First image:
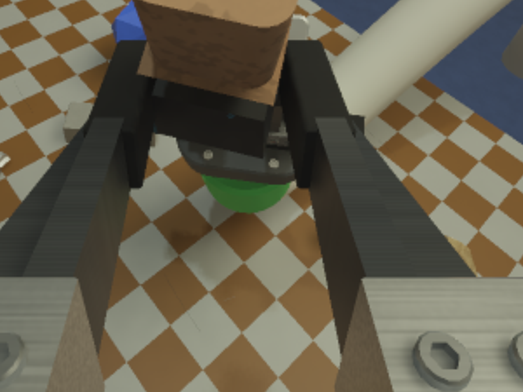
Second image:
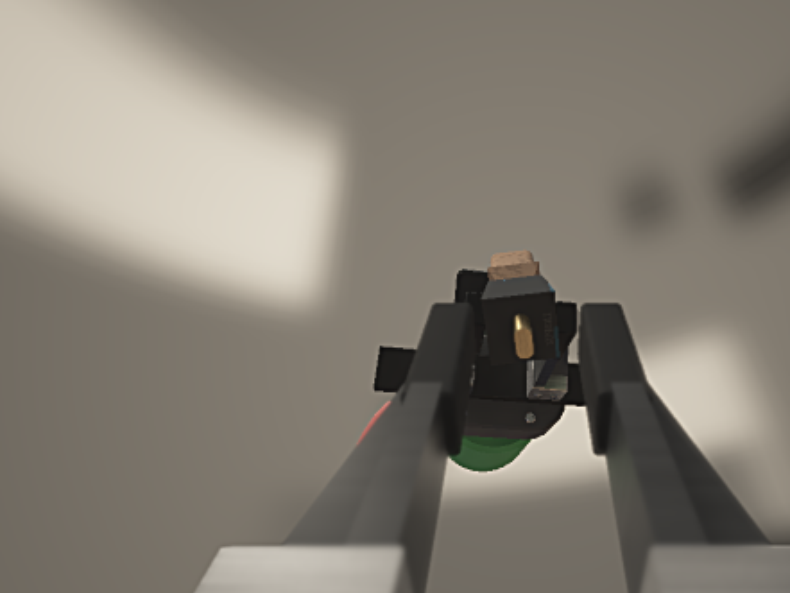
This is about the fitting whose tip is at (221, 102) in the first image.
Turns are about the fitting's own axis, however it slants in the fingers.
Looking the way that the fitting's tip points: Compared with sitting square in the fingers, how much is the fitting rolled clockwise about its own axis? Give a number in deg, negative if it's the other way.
14
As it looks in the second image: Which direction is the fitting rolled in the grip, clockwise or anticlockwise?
anticlockwise
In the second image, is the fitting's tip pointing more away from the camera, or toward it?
toward
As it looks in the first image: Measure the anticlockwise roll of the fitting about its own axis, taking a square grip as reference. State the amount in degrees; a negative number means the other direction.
-14
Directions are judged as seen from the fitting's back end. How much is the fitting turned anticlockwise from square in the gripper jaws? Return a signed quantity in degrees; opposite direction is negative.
-14
